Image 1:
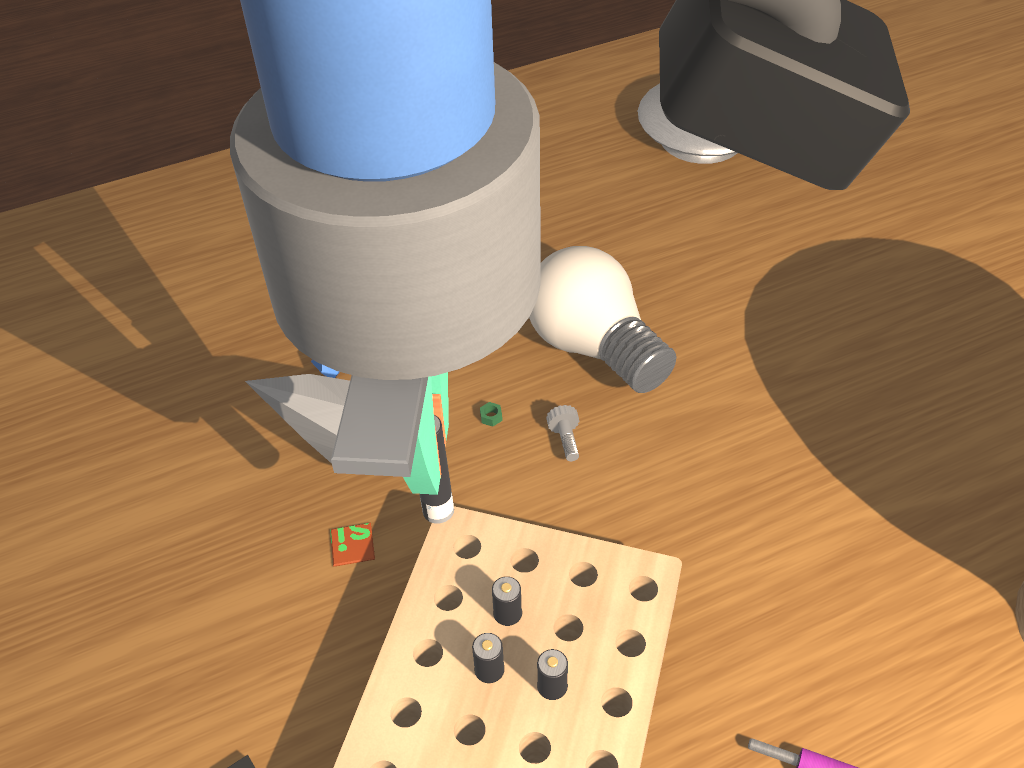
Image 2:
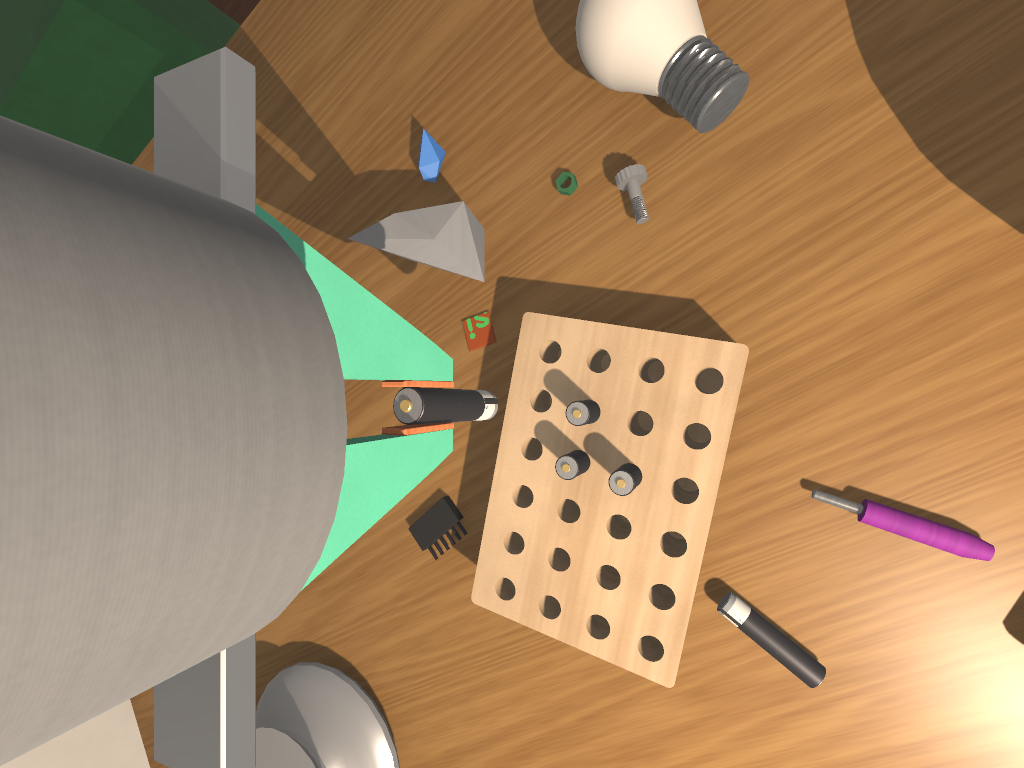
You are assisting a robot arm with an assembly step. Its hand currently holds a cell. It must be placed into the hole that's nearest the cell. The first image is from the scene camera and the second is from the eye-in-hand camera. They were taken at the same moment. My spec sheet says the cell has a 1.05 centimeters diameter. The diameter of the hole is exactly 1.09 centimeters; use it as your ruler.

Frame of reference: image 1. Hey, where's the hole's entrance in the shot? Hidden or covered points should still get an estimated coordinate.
(448, 597)
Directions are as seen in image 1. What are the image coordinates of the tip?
(438, 511)
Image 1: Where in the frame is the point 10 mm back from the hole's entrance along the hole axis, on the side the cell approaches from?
(446, 584)
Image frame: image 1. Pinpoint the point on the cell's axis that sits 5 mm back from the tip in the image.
(437, 502)
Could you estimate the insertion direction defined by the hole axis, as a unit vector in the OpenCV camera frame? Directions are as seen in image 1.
[0.02, 0.66, 0.75]
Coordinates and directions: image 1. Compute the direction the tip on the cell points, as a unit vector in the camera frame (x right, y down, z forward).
[0.05, 0.68, 0.73]
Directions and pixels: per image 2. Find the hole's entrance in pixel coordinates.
(540, 400)
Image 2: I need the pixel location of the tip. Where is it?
(485, 405)
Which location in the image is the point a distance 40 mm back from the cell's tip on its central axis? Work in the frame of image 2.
(416, 405)
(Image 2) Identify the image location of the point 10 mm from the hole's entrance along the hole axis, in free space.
(533, 401)
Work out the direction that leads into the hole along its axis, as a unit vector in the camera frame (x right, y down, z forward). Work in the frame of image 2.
[0.40, 0.00, 0.92]
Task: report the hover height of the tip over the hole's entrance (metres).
0.0578 m
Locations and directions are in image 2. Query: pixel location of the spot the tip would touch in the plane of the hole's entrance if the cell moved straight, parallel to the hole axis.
(542, 401)
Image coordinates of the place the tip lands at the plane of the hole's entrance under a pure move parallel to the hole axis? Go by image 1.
(450, 598)
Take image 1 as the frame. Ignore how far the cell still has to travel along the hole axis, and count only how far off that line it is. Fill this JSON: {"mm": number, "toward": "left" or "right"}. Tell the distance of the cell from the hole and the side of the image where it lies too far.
{"mm": 0.8, "toward": "right"}
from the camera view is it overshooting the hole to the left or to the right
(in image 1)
to the right
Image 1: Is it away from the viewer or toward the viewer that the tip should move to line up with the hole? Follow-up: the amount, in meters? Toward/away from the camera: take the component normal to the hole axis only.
away, 0.0003 m
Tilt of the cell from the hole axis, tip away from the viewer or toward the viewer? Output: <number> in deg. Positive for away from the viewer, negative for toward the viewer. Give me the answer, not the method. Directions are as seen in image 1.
-2.0
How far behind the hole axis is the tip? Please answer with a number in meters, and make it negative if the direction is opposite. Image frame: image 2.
-0.0008
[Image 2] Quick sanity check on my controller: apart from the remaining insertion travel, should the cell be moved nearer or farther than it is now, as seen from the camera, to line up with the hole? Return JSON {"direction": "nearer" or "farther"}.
{"direction": "farther"}
